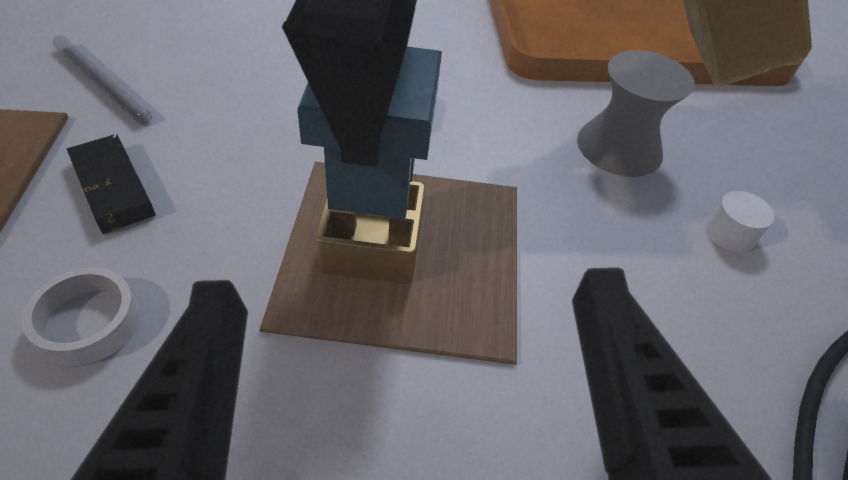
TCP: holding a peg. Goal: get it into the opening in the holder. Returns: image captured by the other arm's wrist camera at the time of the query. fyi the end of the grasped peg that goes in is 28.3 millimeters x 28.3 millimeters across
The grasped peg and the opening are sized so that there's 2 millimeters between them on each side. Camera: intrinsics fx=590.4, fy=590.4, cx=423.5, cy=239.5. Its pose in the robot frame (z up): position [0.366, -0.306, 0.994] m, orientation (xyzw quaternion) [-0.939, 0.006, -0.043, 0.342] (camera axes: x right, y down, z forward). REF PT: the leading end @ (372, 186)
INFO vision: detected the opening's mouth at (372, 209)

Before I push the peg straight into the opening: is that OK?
Yes. It's lined up and straight, so push it straight in.
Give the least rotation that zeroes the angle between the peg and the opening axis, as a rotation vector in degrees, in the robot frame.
[0, 0, 0]
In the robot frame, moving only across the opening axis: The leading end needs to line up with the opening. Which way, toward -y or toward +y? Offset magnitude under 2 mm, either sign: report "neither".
neither
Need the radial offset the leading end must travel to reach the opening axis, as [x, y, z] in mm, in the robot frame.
[0.1, 0.3, 0.0]
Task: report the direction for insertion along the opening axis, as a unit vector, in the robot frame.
[0.00, 0.00, -1.00]
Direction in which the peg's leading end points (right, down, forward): [-0.08, 0.64, 0.76]
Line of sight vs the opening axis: 43°
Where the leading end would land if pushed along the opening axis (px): (372, 210)
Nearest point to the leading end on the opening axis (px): (373, 185)
